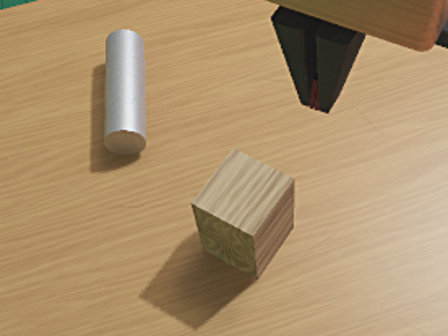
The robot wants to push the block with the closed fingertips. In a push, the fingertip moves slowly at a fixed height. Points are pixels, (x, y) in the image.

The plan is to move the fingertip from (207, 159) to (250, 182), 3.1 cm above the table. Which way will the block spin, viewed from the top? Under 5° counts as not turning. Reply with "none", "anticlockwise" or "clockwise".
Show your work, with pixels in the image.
In the image, it goes mostly right.
The center of mass is at (246, 215). Projected to the push's height, it's at (245, 210).
The push's line passes above the center of mass.
Pushing right, above the center of mass, turns it clockwise.
Answer: clockwise
